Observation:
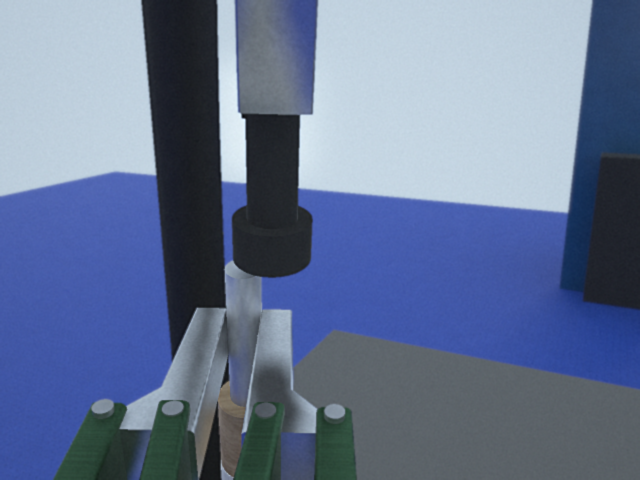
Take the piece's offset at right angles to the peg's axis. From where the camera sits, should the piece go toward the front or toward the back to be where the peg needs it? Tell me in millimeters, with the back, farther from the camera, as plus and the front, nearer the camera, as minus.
+3 mm
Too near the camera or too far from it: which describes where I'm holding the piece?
Too near the camera.
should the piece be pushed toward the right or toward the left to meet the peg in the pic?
toward the left
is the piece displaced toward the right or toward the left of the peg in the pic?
toward the right
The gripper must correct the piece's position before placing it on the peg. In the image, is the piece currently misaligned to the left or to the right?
To the right
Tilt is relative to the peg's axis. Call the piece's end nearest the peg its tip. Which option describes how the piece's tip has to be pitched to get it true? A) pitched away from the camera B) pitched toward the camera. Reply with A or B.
A
